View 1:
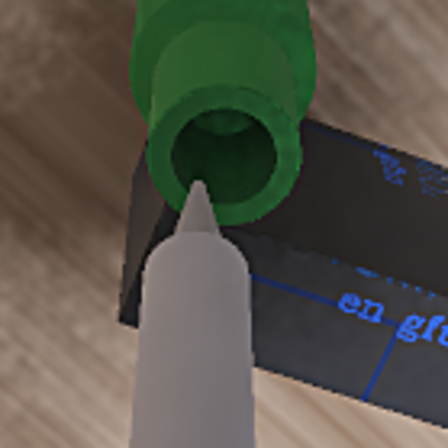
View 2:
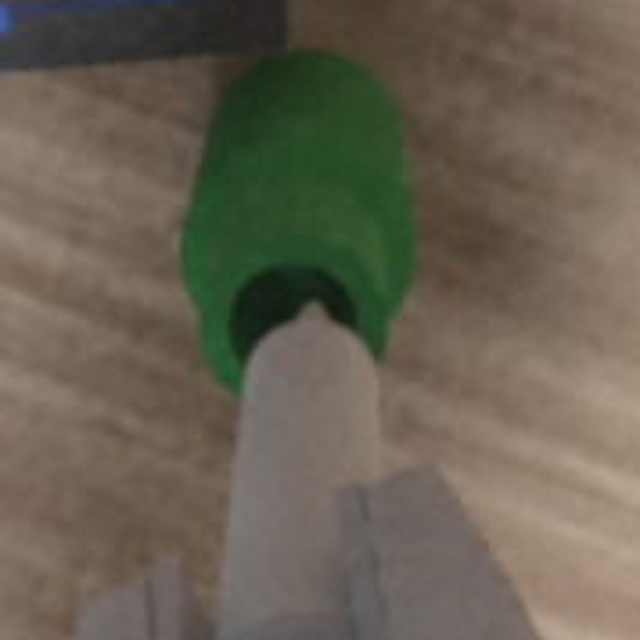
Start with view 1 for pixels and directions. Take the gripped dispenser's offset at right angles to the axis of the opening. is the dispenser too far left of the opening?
yes

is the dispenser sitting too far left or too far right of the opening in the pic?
too far left

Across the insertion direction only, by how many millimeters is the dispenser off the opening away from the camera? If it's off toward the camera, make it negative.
+2.1 mm
